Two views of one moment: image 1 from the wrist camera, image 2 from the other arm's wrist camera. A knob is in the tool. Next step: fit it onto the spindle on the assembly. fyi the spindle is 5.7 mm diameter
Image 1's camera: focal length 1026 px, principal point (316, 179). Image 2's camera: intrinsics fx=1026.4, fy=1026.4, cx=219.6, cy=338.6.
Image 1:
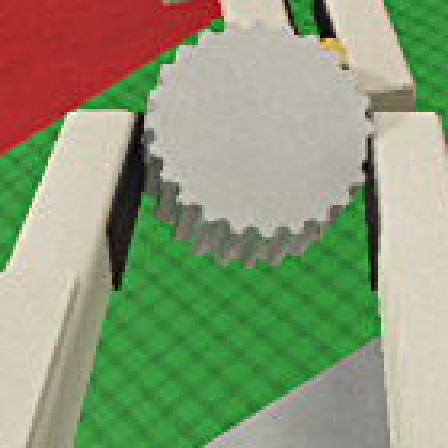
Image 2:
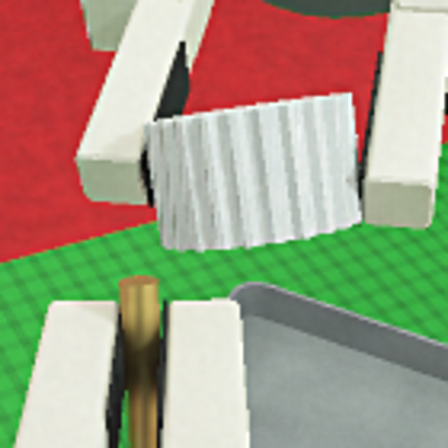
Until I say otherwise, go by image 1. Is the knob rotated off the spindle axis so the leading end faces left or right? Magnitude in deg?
Left, 8 degrees

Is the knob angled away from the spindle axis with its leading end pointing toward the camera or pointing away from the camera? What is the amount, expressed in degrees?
Away, 3 degrees

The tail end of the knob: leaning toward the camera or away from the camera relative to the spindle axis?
Toward

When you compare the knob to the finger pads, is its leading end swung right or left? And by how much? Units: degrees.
Left, 11 degrees

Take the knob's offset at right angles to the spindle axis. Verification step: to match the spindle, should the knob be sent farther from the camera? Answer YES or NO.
YES

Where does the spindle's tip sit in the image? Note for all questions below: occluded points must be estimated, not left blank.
(331, 53)

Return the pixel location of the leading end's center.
(244, 168)

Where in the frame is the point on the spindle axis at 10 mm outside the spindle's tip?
(336, 22)

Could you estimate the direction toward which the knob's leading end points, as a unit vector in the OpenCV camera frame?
[-0.20, 0.31, 0.93]

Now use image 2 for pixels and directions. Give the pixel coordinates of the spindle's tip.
(138, 280)

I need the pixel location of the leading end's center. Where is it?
(262, 230)

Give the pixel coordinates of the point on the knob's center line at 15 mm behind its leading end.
(250, 136)

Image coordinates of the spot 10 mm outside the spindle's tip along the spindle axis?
(134, 212)

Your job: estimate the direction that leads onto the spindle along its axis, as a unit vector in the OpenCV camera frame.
[0.03, 0.95, 0.32]

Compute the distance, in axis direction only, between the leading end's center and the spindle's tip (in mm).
2.5 mm

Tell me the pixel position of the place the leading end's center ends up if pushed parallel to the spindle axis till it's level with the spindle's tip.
(262, 245)

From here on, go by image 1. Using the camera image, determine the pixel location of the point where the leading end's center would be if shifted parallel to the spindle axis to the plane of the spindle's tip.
(243, 174)

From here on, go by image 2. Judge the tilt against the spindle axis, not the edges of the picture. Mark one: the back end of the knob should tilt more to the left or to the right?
right

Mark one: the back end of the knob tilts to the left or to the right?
left
